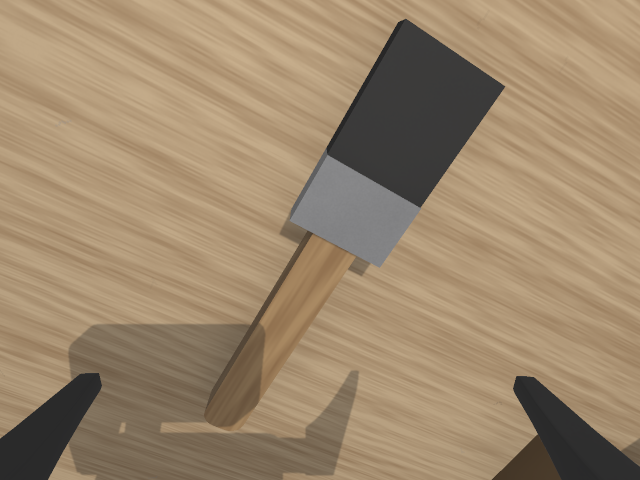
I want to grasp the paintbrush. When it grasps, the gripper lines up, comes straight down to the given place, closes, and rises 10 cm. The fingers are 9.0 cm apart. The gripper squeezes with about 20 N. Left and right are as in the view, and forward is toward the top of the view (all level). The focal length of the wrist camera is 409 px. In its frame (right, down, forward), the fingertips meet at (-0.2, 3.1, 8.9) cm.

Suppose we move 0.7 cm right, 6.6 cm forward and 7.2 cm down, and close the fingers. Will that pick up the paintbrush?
No.

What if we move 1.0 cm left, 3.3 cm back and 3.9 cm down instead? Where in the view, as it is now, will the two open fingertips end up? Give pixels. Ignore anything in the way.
(148, 376) and (416, 378)

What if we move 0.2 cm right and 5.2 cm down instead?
(182, 267) and (450, 271)

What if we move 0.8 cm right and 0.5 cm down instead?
(147, 364) and (542, 368)

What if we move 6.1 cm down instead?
(183, 256) and (437, 259)

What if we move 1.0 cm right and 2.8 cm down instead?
(184, 307) and (503, 310)

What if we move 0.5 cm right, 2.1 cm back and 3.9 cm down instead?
(187, 343) and (464, 346)
